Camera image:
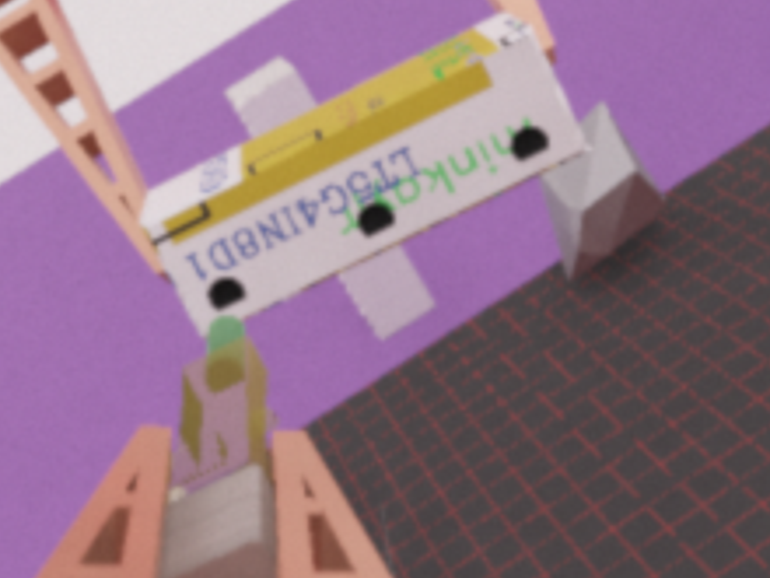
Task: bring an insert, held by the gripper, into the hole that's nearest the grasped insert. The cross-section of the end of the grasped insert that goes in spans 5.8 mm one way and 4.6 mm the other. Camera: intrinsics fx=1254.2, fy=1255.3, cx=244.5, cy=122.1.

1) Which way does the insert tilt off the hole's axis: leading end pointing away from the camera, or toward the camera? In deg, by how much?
0°

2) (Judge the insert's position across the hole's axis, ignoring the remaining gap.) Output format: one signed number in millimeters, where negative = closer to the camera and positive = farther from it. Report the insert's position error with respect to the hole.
-3.2

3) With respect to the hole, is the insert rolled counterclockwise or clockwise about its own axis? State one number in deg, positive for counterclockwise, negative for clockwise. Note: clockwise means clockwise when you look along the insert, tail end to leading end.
0

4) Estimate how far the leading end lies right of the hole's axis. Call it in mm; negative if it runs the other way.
+0.2

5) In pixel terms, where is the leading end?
(226,331)

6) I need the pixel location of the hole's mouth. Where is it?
(226,294)

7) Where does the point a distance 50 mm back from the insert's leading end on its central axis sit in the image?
(220,486)

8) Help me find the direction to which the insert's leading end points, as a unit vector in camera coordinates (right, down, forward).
[0.00, -0.20, 0.98]

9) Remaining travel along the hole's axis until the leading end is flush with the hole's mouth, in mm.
26.2 mm

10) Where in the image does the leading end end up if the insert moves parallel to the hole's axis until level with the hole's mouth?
(228,277)
